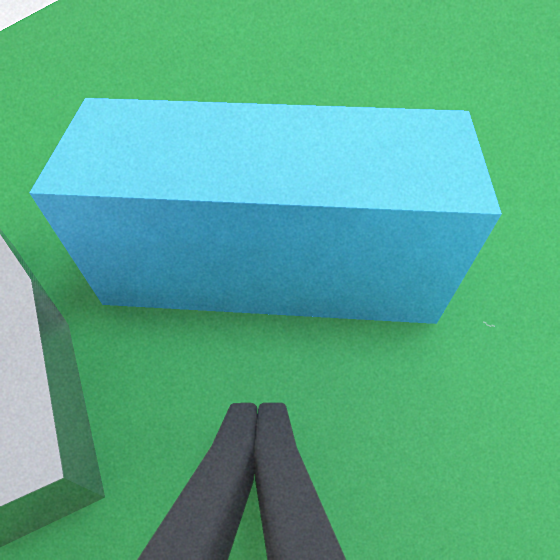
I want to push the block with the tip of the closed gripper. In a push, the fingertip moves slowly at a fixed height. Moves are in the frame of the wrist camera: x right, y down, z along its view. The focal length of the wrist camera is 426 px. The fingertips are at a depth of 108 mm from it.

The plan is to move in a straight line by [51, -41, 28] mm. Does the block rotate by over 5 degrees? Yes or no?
Yes

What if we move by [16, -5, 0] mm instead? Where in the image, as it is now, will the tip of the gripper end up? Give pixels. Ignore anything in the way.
[322, 401]
